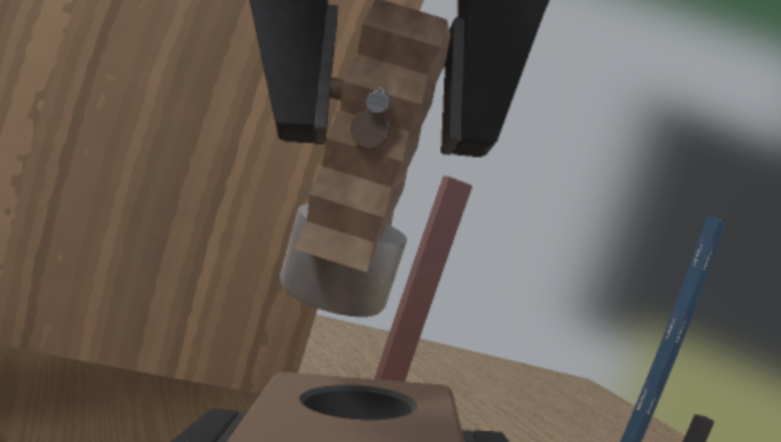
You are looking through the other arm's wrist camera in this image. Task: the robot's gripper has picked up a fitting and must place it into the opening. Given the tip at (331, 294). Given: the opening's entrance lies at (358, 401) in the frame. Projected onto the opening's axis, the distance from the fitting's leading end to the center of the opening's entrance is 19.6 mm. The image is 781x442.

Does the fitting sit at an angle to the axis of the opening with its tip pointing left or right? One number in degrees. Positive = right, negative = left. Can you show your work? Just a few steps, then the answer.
Tip at (331, 294)
50 mm back along its center line: (415, 29)
If it were straight, that would be at (354, 25)
The difference has a component of 60.1 px right
At about 5.7 px/mm, that's 60.1 / 5.7 = 10.5 mm
Its back end leans asin(10.5 / 50) = 12° that way, so its tip points left
Final answer: -12

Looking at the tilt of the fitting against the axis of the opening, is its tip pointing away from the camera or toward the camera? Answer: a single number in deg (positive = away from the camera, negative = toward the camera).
10

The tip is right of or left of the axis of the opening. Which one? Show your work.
Tip at (331, 294), opening at (358, 401)
Gap along the axis ≈ 19.6 mm
Pushed straight in, it lands at (325, 396)
Its miss has a component of 32.8 px left
Scale that way ≈ 5.26 px/mm
Offset = 32.8 / 5.26 = 6.2 mm
Final answer: Left
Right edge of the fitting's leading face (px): (381, 308)
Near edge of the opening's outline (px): (358, 418)
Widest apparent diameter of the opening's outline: 108 px
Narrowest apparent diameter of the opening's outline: 31 px
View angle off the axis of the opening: 73°
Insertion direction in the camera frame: [-0.09, 0.97, 0.24]
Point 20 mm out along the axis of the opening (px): (365, 296)
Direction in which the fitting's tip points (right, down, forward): [-0.31, 0.88, 0.37]
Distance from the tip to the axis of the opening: 6.4 mm
